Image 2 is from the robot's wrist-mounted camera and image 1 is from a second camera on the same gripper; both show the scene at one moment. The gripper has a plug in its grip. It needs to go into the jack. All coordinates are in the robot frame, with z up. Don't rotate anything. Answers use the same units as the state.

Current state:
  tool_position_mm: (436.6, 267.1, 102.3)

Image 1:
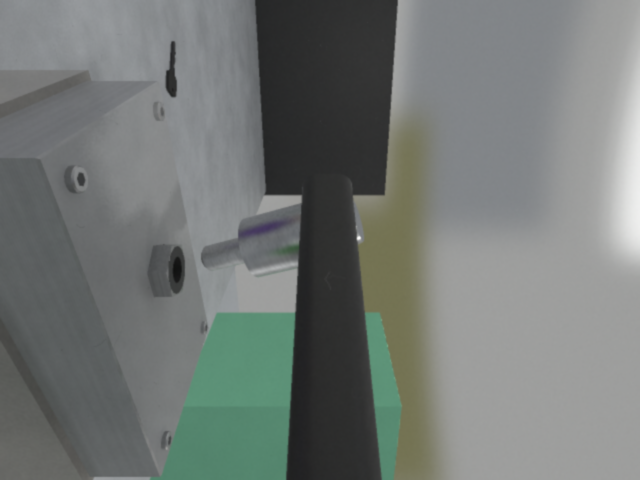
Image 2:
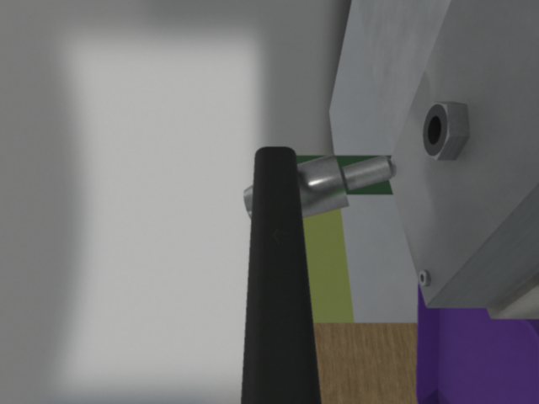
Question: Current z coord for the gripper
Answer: 102.3 mm
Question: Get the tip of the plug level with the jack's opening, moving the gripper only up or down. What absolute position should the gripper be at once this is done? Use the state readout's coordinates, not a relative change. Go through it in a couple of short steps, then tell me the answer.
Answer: Now at (436.6, 267.1, 102.3)
Move by (0.0, 0.0, -8.6)
x: 436.6 + 0.0 = 436.6
y: 267.1 + 0.0 = 267.1
z: 102.3 - 8.6 = 93.7
Answer: (436.6, 267.1, 93.7)
